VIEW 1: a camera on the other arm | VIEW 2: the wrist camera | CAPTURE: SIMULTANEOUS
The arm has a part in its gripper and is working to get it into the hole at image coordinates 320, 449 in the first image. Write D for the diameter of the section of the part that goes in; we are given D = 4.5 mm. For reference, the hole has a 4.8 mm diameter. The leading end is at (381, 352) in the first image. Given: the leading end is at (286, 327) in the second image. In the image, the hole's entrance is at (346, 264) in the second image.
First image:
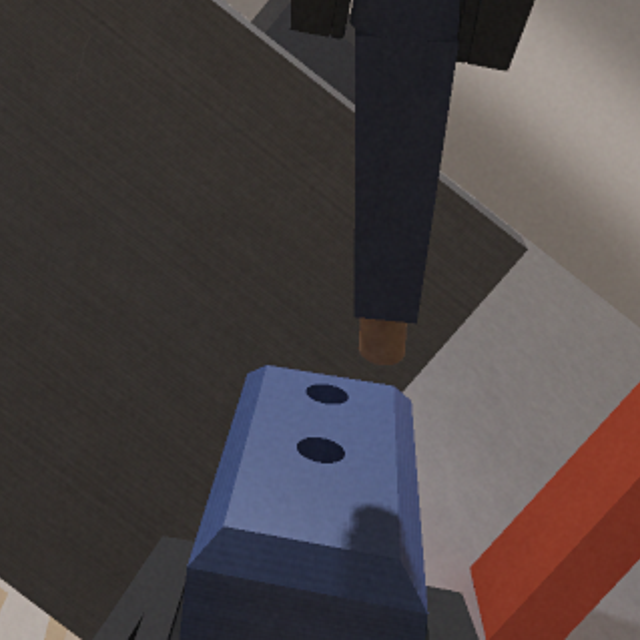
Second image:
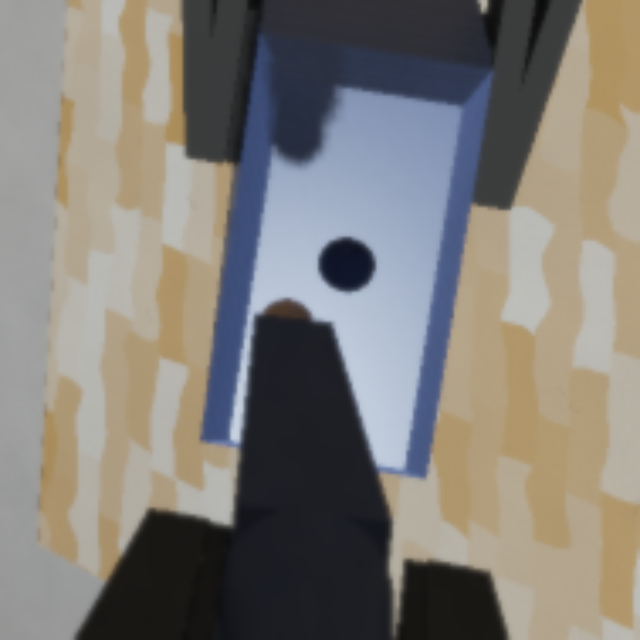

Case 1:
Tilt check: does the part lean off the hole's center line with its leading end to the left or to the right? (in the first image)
Right
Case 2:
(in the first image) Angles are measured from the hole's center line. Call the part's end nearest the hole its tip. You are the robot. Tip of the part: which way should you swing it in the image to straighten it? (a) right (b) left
b
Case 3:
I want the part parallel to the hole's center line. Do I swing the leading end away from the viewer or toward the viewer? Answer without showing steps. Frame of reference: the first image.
Toward
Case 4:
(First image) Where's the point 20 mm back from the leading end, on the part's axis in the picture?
(395, 156)
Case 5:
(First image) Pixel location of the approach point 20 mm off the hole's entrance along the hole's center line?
(342, 246)
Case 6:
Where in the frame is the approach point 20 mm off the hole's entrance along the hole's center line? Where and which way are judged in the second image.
(348, 436)
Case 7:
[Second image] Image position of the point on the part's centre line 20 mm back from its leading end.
(296, 475)
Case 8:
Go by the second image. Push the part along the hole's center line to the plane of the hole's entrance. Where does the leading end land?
(290, 244)
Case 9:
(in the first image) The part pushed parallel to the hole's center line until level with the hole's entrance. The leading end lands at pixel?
(369, 463)
